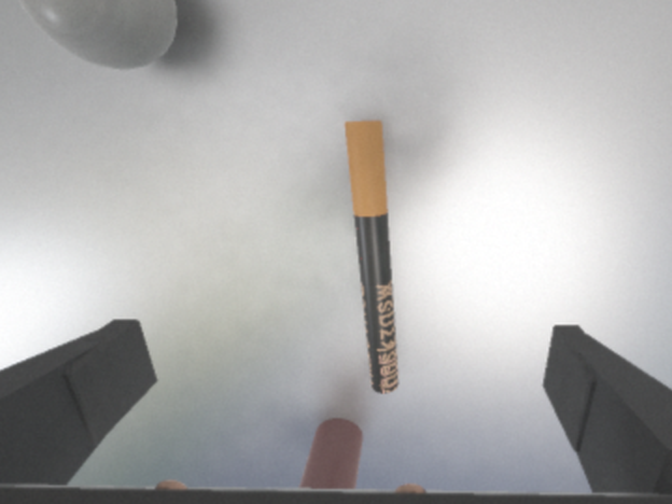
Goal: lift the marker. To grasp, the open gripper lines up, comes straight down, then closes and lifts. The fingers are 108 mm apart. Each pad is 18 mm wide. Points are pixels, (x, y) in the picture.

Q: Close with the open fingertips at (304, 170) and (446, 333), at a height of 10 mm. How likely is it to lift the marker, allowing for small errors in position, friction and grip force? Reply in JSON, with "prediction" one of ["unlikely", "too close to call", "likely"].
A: {"prediction": "too close to call"}
